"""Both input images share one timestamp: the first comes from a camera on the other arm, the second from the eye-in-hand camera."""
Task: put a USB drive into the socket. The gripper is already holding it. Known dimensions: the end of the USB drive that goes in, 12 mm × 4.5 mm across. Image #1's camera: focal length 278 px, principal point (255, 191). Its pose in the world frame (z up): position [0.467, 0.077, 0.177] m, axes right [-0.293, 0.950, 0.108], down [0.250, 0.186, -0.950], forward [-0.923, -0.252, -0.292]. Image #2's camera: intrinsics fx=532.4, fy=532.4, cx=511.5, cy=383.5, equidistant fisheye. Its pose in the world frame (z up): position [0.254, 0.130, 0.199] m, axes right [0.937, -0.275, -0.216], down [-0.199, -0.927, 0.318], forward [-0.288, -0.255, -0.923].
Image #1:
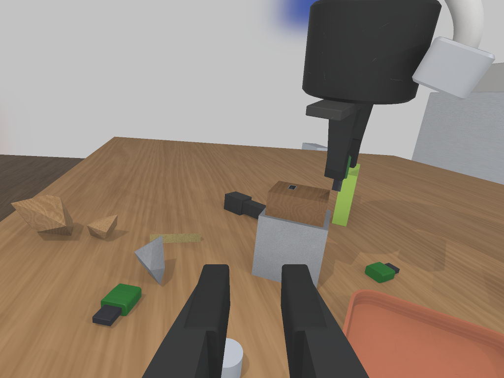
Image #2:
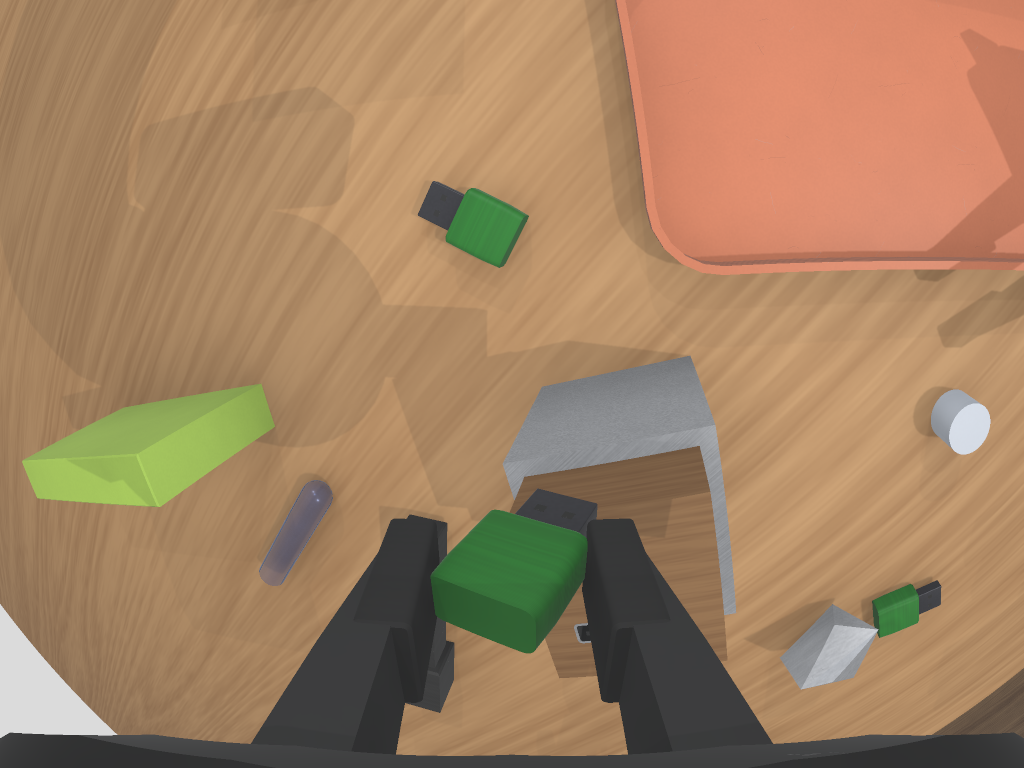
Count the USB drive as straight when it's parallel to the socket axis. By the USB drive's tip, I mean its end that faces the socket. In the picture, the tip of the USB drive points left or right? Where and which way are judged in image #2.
right

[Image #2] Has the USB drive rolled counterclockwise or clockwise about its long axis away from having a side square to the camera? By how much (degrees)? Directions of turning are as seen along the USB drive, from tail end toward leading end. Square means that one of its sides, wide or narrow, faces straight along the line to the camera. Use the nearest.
counterclockwise, 28°

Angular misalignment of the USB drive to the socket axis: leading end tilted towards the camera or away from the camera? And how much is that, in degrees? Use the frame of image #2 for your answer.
towards, 4°

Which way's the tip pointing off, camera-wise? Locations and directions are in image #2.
Toward the camera.

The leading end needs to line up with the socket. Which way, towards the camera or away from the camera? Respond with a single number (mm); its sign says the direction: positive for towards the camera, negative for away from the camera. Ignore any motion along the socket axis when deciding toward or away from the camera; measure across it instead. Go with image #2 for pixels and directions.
-34.9

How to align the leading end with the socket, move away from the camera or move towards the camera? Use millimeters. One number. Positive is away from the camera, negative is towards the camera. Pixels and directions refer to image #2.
34.9

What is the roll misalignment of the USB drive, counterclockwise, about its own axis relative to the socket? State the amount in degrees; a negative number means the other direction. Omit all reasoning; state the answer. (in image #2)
-16

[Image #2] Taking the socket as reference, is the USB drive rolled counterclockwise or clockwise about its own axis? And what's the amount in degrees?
clockwise, 16°

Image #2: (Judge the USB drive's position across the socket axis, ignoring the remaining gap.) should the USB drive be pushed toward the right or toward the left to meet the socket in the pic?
toward the right
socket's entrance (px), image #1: (292, 187)
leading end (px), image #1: (336, 190)
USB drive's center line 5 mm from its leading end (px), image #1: (337, 185)
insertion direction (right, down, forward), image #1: [-0.11, 0.95, 0.29]
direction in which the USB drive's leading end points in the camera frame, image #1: [-0.21, 0.98, 0.03]
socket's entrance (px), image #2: (606, 631)
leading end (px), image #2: (566, 505)
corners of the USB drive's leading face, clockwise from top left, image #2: (537, 487), (598, 502), (596, 522), (537, 507)
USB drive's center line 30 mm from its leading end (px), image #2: (482, 611)
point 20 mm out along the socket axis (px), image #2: (597, 700)
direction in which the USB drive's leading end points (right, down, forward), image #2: [0.47, -0.34, 0.81]
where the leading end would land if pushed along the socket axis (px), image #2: (569, 494)
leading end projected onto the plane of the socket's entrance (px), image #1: (335, 195)

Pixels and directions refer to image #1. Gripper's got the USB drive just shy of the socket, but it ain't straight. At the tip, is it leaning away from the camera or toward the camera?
Toward

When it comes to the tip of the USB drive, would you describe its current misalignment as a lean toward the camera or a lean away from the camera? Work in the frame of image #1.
Toward
